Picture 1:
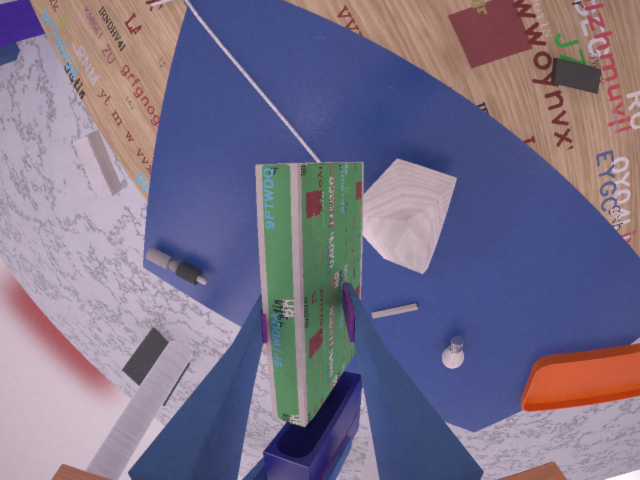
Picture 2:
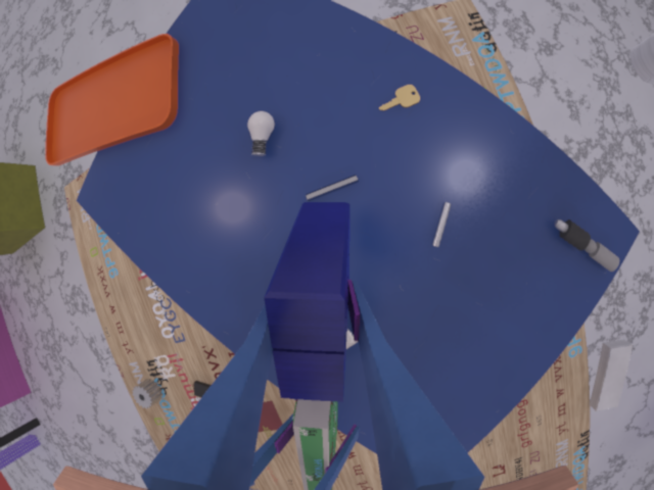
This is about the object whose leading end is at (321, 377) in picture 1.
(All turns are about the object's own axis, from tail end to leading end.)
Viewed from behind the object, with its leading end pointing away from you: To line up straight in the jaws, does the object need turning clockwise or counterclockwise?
Counterclockwise
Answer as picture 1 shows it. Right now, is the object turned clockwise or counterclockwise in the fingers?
Clockwise
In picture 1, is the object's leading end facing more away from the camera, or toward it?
Away
